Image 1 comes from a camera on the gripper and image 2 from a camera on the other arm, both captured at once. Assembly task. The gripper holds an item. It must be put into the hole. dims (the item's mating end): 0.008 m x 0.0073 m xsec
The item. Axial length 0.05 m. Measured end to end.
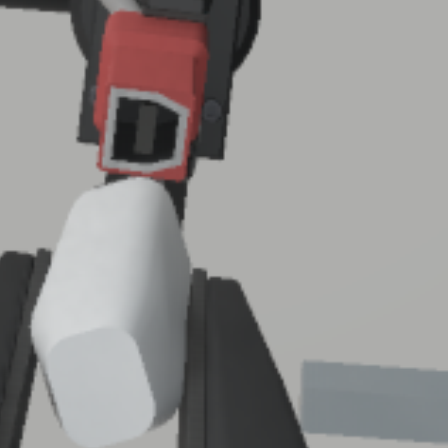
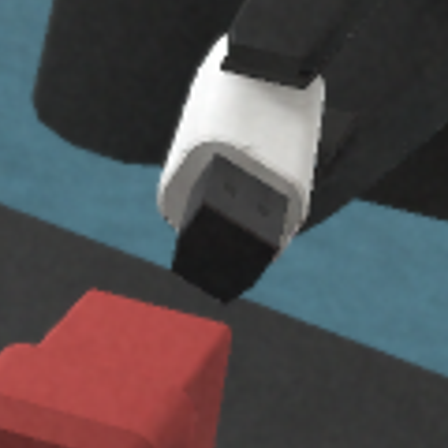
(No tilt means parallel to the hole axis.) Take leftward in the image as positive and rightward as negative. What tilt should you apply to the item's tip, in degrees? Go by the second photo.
10.3°

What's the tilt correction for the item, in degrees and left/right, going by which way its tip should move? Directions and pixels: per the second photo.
10.3° left

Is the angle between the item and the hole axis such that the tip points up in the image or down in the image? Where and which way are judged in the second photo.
down

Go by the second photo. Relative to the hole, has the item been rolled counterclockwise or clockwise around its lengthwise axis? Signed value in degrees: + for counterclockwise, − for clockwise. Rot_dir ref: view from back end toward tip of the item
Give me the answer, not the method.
23.8

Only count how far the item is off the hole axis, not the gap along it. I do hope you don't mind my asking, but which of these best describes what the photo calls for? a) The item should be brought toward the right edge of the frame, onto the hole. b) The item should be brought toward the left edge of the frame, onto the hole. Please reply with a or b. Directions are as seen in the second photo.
a

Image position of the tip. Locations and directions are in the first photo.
(137, 212)

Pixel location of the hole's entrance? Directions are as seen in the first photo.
(145, 132)

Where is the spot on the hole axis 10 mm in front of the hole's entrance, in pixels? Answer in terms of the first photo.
(141, 166)

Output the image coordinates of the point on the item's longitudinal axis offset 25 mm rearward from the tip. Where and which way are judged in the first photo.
(122, 285)

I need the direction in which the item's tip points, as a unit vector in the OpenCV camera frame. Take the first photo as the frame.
[0.05, -0.04, 1.00]

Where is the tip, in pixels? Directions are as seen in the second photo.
(219, 257)

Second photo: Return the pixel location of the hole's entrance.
(148, 373)

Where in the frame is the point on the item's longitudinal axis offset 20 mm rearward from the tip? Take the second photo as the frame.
(239, 172)

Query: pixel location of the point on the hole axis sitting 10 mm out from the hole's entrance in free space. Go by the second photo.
(186, 324)

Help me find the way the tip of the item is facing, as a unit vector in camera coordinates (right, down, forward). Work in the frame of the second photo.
[-0.12, 0.23, -0.97]

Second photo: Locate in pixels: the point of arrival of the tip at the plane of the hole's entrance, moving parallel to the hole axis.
(129, 368)

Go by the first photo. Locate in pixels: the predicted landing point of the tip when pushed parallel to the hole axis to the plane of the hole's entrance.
(147, 120)
